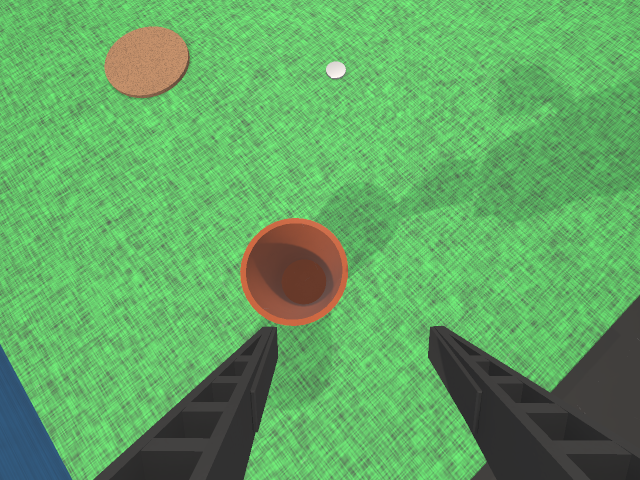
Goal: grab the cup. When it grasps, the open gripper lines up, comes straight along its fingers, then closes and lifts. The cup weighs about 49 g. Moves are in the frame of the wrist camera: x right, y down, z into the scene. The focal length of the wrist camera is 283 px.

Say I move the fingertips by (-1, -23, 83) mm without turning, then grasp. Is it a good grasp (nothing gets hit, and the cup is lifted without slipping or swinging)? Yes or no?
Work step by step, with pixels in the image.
Open fingertips: (294, 264) and (380, 263)
Their height above the table: 63 mm
Way in: clear.
The fingers overlap it by 24 mm from their tips.
Width at the pads: 6 mm
Once gripped, the pads press on it about 10° from head-on.
Weight: about 49 g
Center of mass: (300, 277)
The pads can hold that.
Answer: Yes

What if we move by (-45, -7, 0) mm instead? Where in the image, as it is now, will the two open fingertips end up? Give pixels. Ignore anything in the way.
(160, 323) and (310, 323)

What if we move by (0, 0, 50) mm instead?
(290, 310) and (394, 309)

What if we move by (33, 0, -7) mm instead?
(365, 349) and (528, 349)

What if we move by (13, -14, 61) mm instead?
(314, 282) and (411, 282)
